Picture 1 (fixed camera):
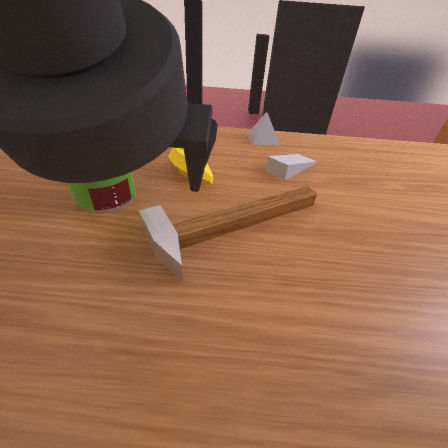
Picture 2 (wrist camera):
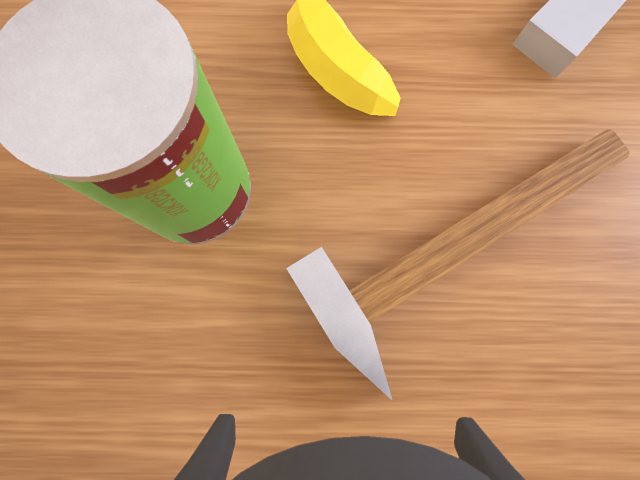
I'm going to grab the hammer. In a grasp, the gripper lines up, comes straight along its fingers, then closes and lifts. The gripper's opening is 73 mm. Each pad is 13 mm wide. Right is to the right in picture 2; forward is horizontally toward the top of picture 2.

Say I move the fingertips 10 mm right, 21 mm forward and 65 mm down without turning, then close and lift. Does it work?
No

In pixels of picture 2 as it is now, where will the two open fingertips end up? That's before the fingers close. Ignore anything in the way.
[282, 349] and [432, 352]

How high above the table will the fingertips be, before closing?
28 mm

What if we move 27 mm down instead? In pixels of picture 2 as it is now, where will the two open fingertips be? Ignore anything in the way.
[248, 412] and [433, 414]

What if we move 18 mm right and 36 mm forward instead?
[291, 319] and [502, 322]

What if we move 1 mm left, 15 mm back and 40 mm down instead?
[250, 443] and [425, 445]

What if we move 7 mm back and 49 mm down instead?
[255, 418] and [421, 420]

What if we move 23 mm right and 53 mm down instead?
[309, 399] and [470, 402]

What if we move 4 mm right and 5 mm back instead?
[248, 445] and [469, 448]
